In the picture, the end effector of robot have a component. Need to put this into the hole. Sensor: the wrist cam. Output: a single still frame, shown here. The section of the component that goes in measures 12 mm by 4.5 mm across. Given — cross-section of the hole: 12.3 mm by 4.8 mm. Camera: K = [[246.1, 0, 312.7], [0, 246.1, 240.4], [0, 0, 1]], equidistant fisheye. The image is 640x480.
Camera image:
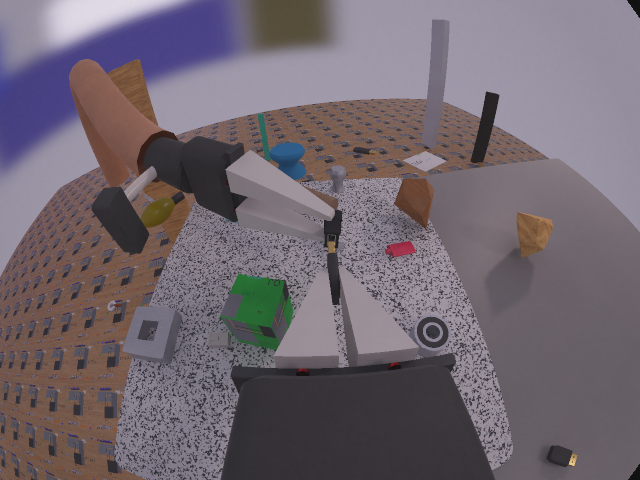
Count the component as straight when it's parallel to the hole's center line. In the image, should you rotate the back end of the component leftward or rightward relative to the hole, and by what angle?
Leftward, 7°
